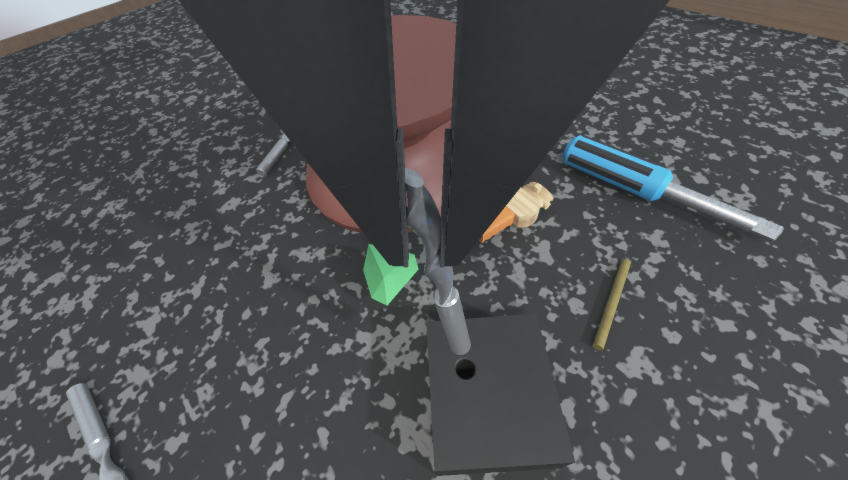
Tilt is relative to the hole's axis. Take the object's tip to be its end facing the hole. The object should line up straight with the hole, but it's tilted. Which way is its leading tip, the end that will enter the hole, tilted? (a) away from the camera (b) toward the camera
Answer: b
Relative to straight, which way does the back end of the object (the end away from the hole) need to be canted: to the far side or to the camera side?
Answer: Camera side
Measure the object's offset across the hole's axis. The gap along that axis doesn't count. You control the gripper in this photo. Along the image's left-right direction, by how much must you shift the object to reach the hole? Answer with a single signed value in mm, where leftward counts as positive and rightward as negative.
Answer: -2 mm
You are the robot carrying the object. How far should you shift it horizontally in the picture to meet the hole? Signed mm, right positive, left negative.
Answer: +2 mm
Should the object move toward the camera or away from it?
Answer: toward
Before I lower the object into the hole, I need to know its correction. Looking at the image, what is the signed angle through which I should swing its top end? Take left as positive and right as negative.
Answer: -7°
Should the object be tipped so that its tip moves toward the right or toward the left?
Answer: Its tip should move toward the left.
